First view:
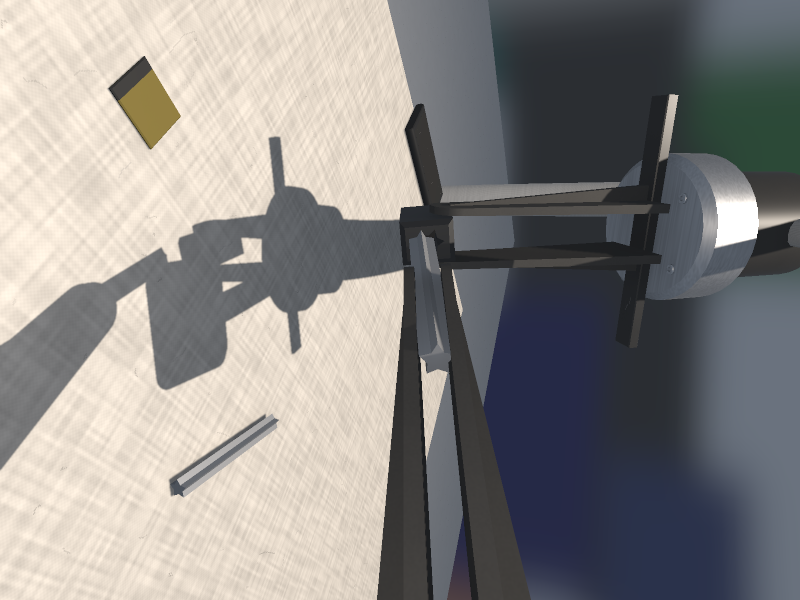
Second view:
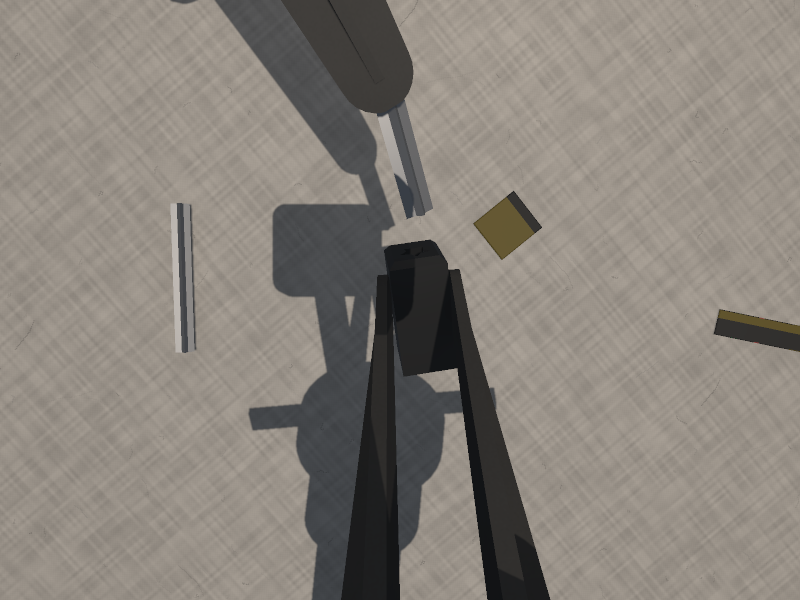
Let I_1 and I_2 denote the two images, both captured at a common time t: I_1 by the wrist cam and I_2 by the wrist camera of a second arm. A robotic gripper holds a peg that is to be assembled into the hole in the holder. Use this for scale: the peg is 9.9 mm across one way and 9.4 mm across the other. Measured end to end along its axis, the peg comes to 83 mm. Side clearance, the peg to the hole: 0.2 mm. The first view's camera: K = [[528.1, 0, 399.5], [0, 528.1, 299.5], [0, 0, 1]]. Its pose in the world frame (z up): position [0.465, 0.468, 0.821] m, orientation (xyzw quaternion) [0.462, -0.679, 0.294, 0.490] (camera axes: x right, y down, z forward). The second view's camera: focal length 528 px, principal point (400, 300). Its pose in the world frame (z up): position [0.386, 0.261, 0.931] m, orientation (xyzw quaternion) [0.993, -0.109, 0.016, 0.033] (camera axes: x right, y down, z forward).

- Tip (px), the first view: (421, 242)
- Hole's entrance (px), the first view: (431, 242)
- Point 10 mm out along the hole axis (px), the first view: (432, 247)
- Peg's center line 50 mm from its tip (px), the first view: (429, 301)
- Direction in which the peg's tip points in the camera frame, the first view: [-0.02, -0.47, 0.88]
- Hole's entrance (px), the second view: (414, 251)
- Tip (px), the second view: (418, 213)
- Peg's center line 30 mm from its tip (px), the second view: (393, 122)
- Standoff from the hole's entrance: 11.7 mm
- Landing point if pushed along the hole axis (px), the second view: (421, 246)
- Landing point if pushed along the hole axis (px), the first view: (420, 236)

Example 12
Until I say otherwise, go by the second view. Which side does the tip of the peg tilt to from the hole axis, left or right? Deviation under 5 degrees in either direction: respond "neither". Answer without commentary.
Right

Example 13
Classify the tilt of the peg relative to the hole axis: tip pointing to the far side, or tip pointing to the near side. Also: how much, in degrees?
Far side, 2 degrees

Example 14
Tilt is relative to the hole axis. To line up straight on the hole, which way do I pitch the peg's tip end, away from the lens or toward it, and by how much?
Toward the lens, 2°

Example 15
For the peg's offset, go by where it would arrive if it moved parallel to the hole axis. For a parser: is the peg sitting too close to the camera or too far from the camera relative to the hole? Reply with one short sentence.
It is too far from the camera.

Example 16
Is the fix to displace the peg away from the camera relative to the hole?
No

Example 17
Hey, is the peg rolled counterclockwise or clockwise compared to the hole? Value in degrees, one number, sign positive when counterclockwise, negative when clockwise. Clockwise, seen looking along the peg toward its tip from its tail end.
15
